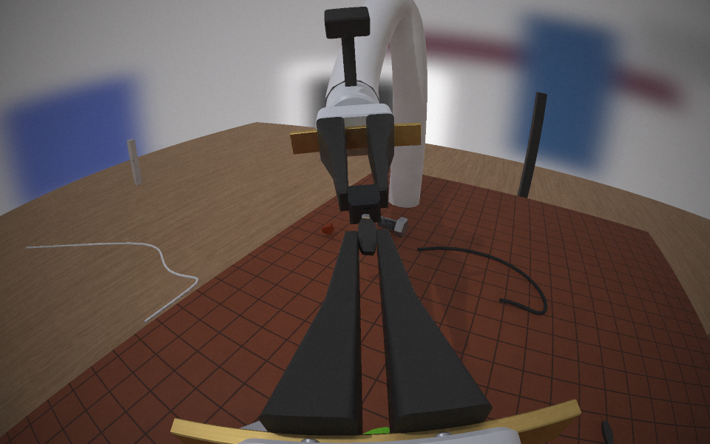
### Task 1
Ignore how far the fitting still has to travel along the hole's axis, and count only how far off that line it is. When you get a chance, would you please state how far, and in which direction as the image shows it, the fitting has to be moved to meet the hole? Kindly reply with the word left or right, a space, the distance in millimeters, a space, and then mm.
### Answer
right 1.3 mm
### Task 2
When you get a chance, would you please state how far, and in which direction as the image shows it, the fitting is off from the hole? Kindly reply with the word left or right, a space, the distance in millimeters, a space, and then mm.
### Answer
left 1.3 mm
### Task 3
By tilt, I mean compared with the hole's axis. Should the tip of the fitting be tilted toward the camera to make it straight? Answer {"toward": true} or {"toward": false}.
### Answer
{"toward": true}
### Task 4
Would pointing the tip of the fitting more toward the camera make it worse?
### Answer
No
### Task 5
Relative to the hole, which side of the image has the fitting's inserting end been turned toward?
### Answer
Right
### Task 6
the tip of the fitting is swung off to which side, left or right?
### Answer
right
